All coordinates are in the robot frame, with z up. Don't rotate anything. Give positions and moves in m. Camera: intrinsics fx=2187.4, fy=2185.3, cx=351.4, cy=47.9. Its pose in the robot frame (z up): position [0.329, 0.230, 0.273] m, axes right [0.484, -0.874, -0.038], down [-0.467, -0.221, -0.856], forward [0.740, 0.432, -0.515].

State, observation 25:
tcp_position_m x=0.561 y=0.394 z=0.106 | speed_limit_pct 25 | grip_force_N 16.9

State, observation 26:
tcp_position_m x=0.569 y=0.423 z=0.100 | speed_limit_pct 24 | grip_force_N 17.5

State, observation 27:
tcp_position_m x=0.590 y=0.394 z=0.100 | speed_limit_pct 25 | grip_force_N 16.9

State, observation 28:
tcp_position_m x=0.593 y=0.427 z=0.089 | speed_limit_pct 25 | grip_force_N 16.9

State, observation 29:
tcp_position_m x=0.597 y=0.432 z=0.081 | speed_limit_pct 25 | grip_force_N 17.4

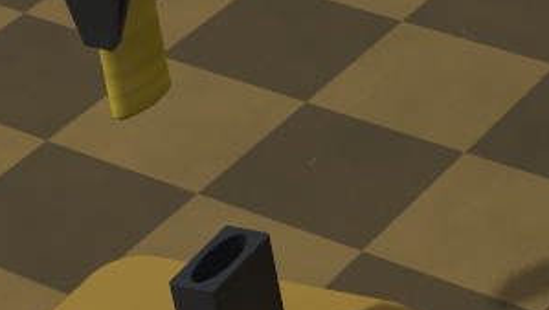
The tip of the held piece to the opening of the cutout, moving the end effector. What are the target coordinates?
x=0.589 y=0.413 z=0.059
